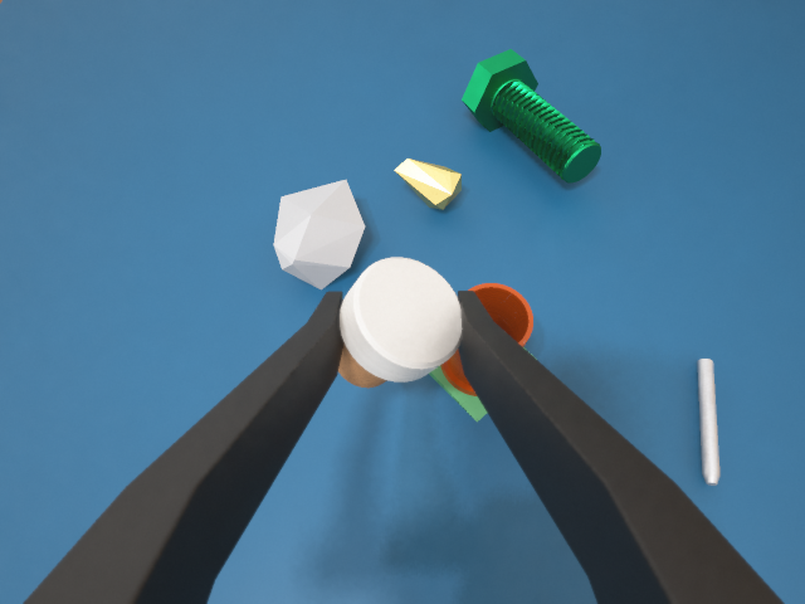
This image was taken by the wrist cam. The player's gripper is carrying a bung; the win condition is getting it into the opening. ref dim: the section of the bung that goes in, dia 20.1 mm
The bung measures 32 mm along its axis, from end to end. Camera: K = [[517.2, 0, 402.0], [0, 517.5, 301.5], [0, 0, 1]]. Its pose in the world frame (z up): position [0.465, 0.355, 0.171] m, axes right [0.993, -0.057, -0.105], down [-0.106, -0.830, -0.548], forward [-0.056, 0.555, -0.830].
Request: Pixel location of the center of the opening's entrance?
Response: (493, 317)

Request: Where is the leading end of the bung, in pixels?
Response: (364, 355)

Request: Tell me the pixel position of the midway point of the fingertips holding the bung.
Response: (400, 316)

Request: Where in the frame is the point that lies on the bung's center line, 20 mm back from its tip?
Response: (392, 328)

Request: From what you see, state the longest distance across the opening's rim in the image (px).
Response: 70

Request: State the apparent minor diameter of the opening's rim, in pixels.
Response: 62

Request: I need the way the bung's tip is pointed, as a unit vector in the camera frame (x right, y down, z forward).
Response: [-0.41, 0.42, 0.81]

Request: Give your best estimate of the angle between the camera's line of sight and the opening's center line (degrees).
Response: 26

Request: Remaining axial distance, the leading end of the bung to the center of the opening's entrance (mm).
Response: 4.0 mm

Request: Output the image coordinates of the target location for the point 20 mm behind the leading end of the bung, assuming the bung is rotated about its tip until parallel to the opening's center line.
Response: (358, 326)

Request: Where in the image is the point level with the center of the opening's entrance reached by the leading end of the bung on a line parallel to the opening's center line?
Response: (365, 360)

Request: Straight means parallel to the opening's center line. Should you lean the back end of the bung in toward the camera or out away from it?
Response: toward

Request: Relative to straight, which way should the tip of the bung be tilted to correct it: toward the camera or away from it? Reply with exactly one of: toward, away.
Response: away

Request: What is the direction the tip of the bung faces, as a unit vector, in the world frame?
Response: [-0.50, 0.12, -0.86]

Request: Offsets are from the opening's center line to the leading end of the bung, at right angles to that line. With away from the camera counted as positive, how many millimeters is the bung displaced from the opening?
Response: -18.8 mm

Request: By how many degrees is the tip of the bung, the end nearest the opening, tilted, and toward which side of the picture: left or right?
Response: 24° to the left

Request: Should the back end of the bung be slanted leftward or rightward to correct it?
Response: It should be slanted leftward.

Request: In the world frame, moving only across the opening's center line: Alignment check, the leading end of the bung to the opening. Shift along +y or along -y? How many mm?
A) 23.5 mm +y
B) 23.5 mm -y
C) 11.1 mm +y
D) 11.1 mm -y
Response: C

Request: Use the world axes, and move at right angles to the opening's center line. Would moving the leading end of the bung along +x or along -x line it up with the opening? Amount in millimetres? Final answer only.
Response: 38.4 mm +x
